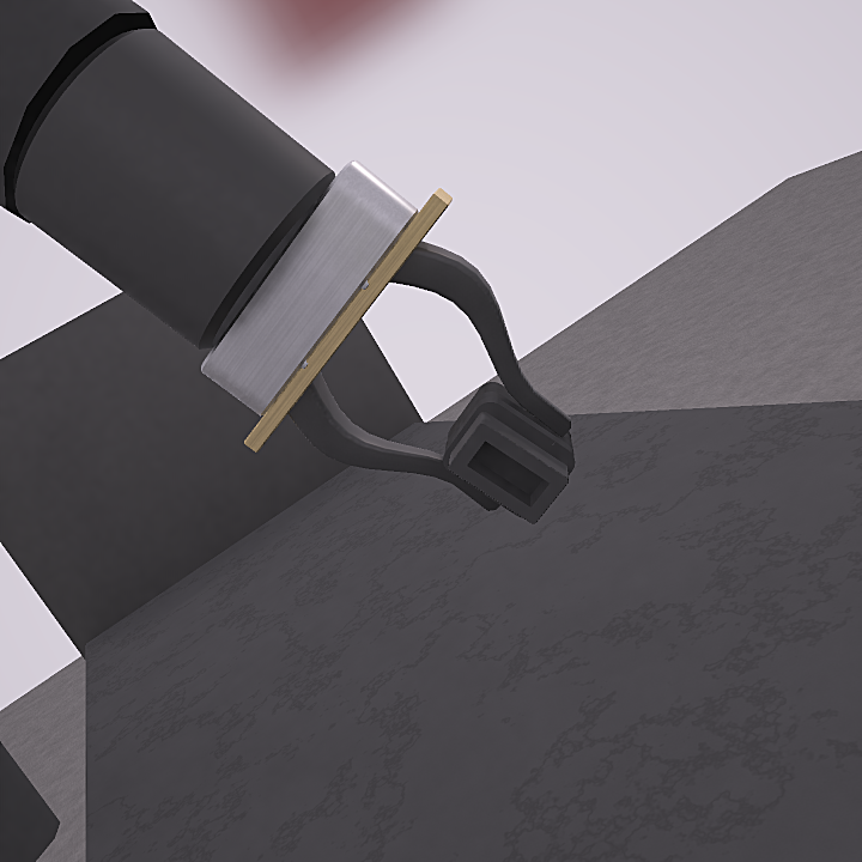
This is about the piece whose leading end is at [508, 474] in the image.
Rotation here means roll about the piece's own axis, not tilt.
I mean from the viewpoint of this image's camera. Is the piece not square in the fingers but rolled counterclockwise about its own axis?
yes
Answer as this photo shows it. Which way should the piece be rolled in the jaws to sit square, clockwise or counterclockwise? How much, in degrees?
clockwise, 5°
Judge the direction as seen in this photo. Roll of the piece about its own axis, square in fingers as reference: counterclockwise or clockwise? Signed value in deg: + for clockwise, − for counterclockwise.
-5
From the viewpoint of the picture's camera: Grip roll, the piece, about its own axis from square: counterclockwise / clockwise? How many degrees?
counterclockwise, 5°
